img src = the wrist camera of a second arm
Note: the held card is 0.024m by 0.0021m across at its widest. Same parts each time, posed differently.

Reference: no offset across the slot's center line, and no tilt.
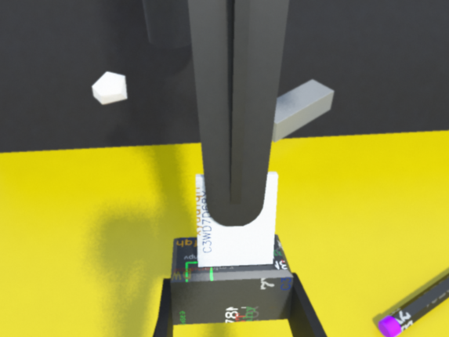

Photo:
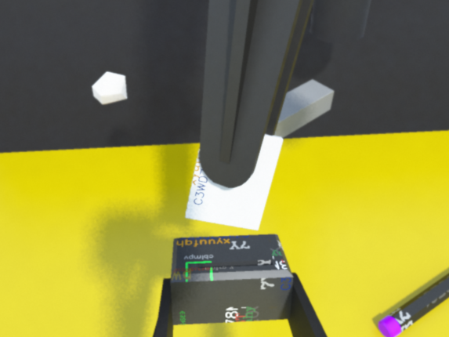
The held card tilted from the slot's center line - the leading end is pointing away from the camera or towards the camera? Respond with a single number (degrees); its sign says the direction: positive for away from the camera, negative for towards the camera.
-3
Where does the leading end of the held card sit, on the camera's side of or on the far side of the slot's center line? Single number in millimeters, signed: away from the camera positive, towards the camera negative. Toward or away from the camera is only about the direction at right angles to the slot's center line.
+5
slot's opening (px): (235, 263)

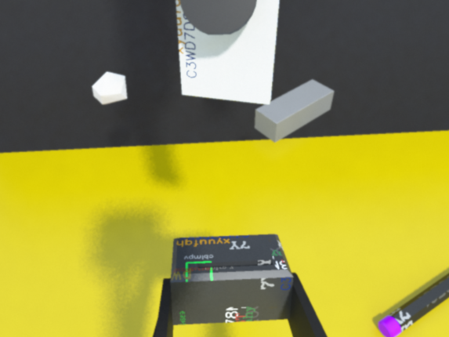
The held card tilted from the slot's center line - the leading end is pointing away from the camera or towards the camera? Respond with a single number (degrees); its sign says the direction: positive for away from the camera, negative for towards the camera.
+15
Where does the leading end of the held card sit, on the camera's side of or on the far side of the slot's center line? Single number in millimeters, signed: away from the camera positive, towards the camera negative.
-1
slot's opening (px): (235, 263)

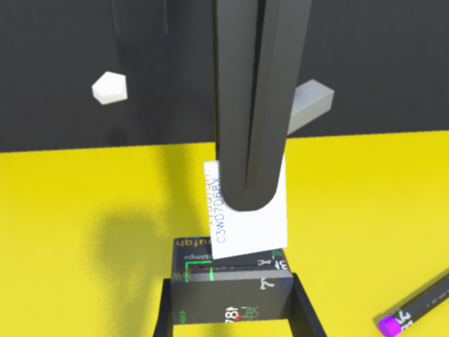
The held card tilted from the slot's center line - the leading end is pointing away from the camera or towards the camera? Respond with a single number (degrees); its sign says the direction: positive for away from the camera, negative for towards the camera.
-3
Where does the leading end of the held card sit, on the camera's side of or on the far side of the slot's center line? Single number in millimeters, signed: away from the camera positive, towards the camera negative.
+1
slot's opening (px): (235, 263)

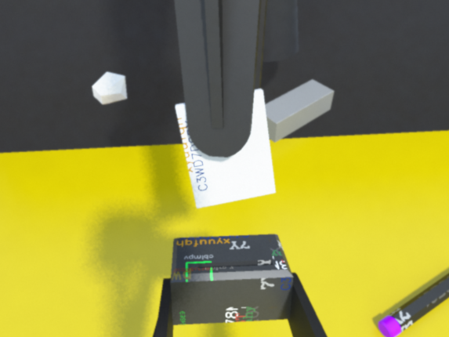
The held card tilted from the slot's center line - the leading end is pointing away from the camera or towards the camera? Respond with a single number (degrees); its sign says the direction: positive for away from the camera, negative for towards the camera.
+1
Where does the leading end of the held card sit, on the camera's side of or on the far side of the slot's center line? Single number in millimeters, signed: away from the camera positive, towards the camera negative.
0
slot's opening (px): (235, 263)
